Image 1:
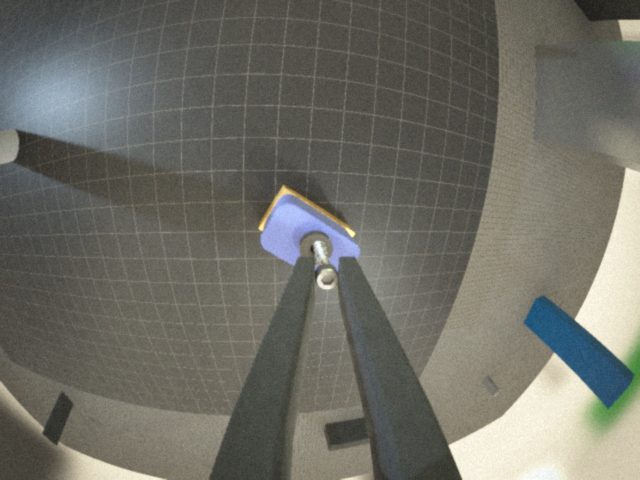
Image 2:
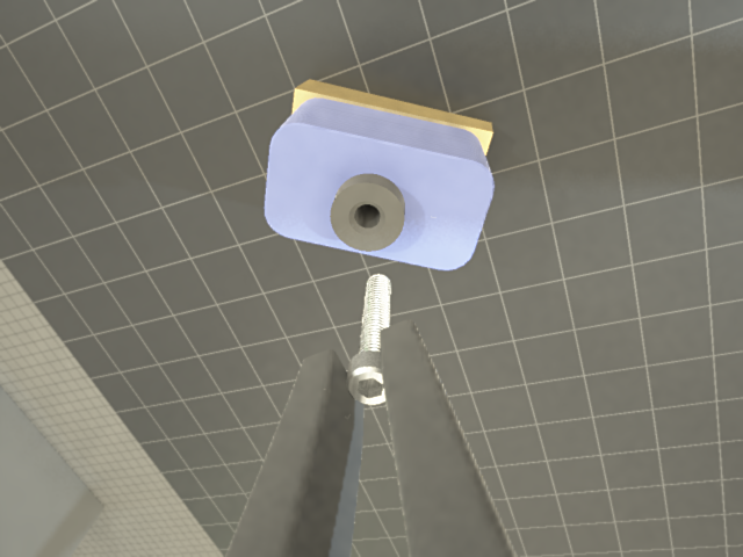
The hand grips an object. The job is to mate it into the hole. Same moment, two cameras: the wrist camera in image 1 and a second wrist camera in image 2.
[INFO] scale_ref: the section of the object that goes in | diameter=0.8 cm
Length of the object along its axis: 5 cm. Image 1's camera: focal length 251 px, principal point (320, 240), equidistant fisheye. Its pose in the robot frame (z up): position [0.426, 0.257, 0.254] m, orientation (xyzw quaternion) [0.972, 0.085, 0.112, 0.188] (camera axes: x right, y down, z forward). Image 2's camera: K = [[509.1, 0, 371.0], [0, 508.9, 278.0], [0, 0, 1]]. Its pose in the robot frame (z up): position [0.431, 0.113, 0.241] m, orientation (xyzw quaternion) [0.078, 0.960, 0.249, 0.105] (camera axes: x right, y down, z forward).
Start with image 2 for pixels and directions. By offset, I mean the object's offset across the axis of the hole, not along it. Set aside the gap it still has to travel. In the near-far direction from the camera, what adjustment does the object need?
Move it nearer the camera.

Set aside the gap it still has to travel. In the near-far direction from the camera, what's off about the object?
It's too far from the camera.

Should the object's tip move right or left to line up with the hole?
Left

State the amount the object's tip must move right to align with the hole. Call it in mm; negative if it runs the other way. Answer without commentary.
-7.9
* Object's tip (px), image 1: (319, 245)
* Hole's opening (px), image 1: (316, 250)
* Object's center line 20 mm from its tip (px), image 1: (321, 257)
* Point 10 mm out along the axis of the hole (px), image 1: (317, 255)
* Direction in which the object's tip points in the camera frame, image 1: [-0.09, -0.34, 0.94]
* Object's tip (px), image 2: (378, 283)
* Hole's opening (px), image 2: (367, 218)
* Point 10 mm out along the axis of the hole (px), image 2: (364, 230)
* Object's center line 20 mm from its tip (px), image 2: (376, 319)
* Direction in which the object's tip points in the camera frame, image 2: [0.05, -0.51, 0.86]
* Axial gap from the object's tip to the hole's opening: 24.8 mm
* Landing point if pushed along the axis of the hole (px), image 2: (383, 249)
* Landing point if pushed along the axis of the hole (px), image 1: (315, 234)

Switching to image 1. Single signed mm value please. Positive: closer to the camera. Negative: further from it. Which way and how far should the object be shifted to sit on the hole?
-13.4
